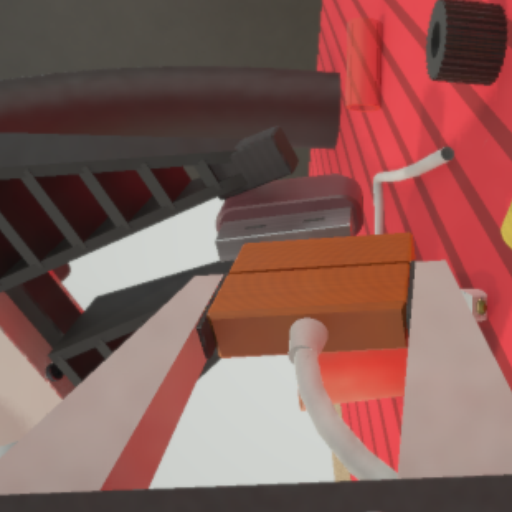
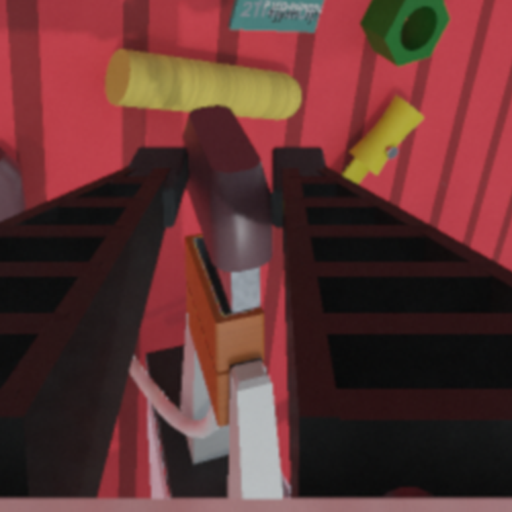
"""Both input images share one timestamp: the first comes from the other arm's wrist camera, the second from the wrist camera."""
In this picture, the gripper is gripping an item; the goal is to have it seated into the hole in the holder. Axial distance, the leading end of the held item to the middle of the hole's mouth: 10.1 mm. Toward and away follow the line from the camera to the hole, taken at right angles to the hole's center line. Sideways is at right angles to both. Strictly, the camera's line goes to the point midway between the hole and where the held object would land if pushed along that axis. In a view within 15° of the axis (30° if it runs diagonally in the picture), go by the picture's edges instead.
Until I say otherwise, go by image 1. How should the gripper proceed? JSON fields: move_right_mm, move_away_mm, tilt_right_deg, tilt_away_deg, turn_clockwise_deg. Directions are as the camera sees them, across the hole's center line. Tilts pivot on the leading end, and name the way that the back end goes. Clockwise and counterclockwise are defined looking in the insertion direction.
{"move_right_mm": 9.9, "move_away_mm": -6.3, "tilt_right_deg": 4, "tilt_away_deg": -5, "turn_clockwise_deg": 0}

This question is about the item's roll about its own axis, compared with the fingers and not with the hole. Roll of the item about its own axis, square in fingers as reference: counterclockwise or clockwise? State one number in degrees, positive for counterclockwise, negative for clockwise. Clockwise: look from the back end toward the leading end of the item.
18
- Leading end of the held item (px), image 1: (284, 243)
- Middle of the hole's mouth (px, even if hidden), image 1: (330, 259)
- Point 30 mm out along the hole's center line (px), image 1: (349, 193)
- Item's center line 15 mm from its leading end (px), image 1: (292, 214)
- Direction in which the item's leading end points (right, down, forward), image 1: [0.07, 0.42, -0.90]
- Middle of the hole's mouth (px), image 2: (220, 270)
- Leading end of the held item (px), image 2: (227, 258)
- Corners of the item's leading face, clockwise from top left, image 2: (199, 219), (222, 214), (261, 306), (232, 313)
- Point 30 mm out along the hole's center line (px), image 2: (217, 141)
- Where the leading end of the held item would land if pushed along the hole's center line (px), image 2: (228, 304)
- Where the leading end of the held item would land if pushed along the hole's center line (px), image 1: (274, 268)

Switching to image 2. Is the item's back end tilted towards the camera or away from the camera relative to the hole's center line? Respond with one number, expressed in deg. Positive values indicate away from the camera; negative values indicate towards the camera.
-6

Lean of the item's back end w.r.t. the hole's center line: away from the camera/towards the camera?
Towards

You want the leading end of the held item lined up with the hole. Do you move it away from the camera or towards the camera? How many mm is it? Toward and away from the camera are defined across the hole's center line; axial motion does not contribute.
12 mm away

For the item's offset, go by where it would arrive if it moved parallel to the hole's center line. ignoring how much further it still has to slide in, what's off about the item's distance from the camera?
it's too close
